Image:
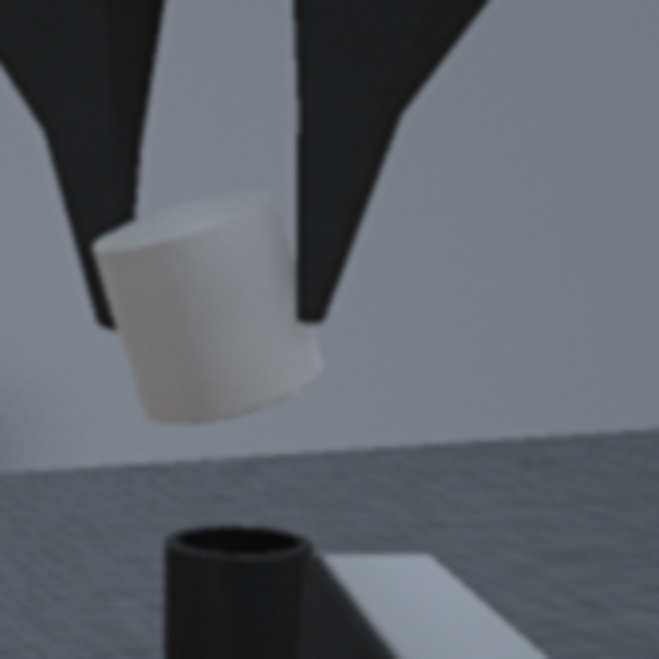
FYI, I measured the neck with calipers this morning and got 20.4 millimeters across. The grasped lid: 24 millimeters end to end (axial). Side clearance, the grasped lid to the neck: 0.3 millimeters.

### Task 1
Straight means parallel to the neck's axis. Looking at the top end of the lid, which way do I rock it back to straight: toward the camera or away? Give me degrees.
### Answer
Away from the camera, 10°

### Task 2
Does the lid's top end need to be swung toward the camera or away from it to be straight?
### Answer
The top end needs to be swung away from the camera.

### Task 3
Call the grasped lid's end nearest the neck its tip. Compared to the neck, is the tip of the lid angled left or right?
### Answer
Right.

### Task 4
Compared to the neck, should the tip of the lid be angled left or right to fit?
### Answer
Left.

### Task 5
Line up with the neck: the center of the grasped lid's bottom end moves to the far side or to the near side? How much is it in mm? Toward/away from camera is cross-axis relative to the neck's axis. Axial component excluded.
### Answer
Far side, 1.4 mm
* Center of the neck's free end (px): (238, 540)
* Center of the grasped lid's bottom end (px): (231, 390)
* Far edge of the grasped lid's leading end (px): (227, 366)
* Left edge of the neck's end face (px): (167, 538)
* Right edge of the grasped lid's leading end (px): (321, 367)
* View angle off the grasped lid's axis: 74°
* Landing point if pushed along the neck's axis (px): (228, 542)
